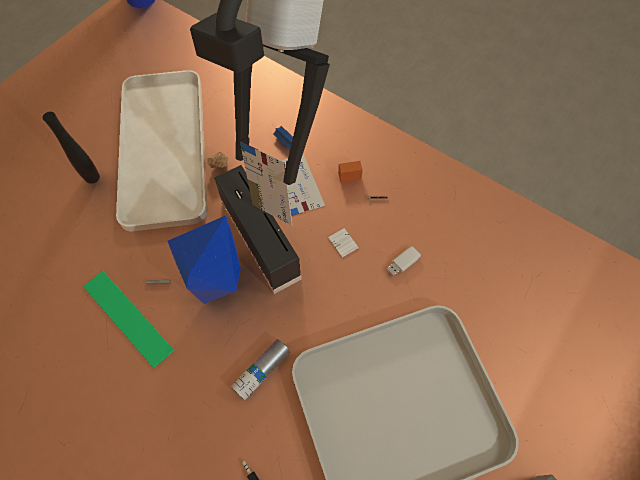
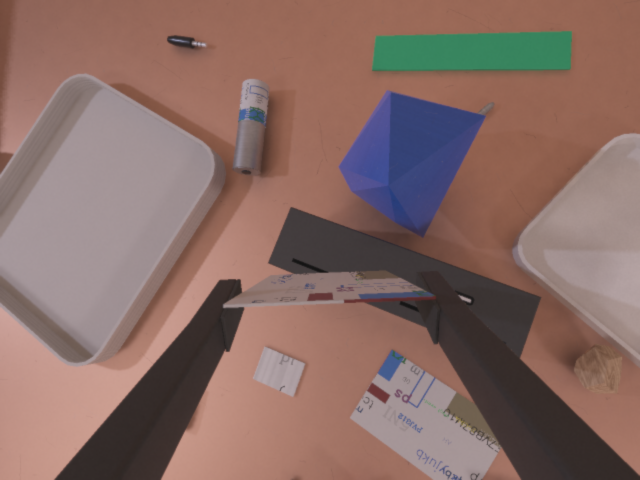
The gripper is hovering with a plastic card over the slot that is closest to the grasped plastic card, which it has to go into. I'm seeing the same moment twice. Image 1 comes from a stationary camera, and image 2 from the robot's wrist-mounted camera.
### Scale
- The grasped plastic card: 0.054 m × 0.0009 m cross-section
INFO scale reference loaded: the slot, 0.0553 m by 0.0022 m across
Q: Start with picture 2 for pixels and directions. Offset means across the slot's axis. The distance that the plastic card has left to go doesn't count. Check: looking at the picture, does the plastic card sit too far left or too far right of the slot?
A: Too far right
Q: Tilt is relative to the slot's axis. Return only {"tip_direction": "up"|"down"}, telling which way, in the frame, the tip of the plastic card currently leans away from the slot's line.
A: {"tip_direction": "up"}
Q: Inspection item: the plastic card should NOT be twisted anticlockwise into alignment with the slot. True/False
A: True
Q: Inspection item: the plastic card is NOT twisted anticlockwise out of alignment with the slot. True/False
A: False
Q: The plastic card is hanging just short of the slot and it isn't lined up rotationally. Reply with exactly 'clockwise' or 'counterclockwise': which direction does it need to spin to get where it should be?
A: clockwise
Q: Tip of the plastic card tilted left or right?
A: Left
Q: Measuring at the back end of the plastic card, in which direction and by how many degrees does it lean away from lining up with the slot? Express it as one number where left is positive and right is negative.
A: -11°
